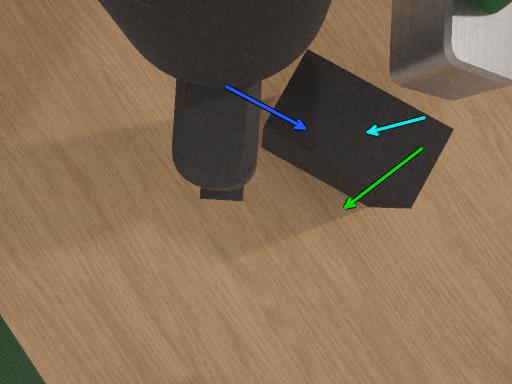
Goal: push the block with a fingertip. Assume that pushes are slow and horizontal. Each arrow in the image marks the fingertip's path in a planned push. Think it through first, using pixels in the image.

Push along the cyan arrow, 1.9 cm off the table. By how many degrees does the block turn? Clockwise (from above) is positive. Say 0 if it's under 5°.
Center of mass: [342, 139]
Path: [424, 117] to [368, 132]
Looking along the push, its line passes 0.2 cm right of the center of mass.
The fingertip meets that side 46° from head-on, so it slides along it, and the force ends up left of the center of mass.
That turns it clockwise.
Answer: 26
